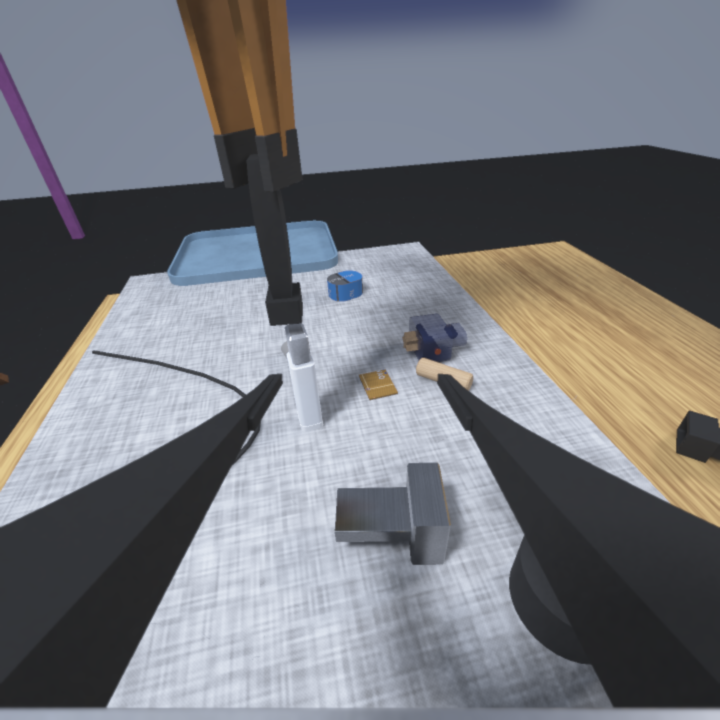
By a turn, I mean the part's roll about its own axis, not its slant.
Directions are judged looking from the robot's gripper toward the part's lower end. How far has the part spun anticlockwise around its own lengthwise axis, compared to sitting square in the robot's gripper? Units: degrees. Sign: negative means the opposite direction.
32
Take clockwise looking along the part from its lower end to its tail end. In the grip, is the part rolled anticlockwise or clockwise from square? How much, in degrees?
32° clockwise
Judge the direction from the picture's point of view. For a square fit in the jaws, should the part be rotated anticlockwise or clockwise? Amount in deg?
32° clockwise
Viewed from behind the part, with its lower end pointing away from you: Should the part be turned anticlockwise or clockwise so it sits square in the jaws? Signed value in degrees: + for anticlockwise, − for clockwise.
-32
